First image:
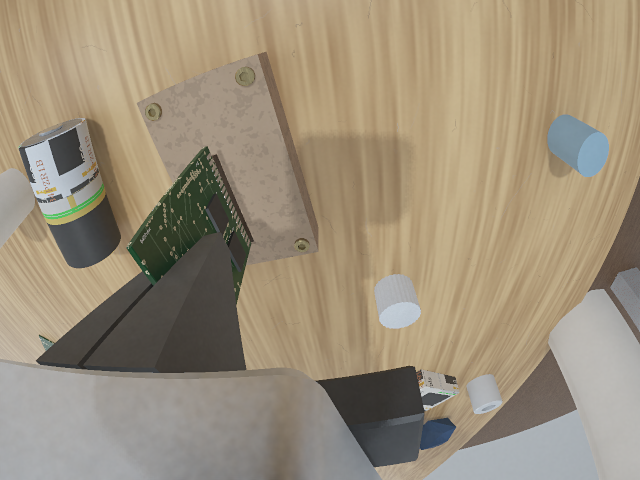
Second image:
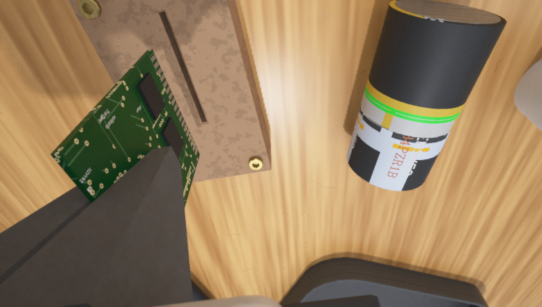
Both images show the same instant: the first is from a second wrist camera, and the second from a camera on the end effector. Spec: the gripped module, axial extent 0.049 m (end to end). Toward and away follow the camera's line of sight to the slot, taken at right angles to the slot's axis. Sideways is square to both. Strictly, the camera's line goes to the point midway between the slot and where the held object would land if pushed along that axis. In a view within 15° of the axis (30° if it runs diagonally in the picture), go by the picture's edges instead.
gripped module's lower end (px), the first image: (228, 198)
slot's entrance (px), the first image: (233, 202)
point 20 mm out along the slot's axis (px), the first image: (220, 234)
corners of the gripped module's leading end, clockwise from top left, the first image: (203, 147), (207, 145), (251, 242), (247, 243)
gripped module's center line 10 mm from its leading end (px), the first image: (221, 215)
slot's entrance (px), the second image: (185, 74)
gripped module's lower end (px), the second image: (176, 108)
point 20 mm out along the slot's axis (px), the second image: (170, 102)
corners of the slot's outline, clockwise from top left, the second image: (157, 13), (164, 11), (206, 122), (201, 123)
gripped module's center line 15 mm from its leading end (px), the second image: (164, 134)
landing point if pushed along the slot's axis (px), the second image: (183, 94)
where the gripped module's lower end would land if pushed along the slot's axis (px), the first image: (235, 184)

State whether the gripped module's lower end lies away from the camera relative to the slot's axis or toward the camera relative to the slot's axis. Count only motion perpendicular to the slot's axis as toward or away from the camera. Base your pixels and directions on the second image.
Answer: away

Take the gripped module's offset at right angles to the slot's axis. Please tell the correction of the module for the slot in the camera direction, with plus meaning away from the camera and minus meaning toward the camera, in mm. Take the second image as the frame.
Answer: -7.1 mm
